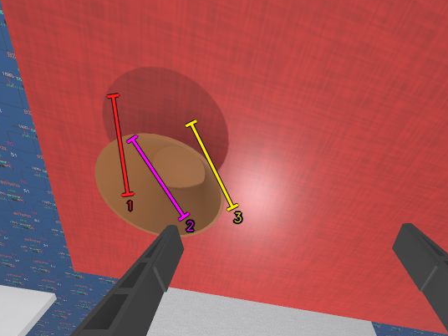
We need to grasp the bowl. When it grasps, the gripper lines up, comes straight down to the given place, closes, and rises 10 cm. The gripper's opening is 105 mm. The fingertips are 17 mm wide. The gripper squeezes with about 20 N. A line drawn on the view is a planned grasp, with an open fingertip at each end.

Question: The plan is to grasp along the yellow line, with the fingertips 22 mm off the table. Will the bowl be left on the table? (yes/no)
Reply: yes
